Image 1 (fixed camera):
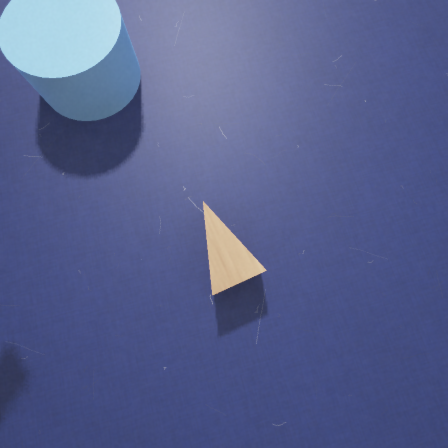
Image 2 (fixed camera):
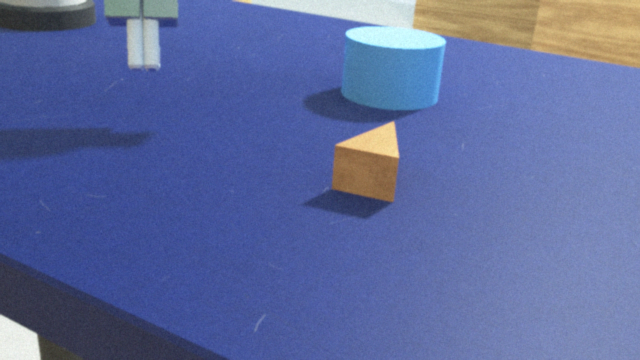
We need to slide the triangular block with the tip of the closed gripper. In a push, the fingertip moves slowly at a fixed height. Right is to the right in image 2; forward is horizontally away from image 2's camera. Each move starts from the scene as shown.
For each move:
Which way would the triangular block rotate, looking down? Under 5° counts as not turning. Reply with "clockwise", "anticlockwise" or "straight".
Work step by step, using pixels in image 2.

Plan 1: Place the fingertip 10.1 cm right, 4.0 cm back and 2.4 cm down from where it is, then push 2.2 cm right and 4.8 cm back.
Center of mass: (374, 162)
Path: (321, 146) to (368, 186)
Looking along the push, its line passes 1.1 cm right of the center of mass.
Pushing on the right turns it counterclockwise.
Answer: anticlockwise

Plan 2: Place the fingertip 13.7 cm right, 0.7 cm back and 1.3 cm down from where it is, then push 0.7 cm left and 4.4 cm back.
Center of mass: (374, 162)
Path: (384, 110) to (378, 137)
The line of the push goes through the center of mass.
The fingertip meets that side 60° from head-on, so it slides along it, and the force ends up left of the center of mass.
That turns it clockwise.
Answer: clockwise
